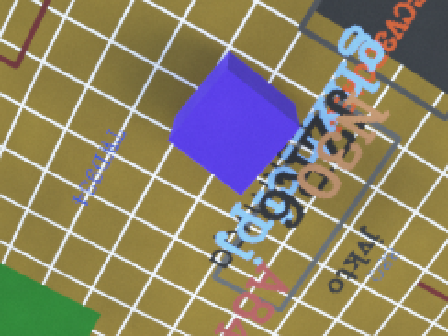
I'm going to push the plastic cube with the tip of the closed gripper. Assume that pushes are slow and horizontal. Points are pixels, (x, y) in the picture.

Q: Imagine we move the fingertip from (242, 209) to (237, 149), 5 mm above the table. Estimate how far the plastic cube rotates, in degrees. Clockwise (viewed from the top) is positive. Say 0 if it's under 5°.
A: 0
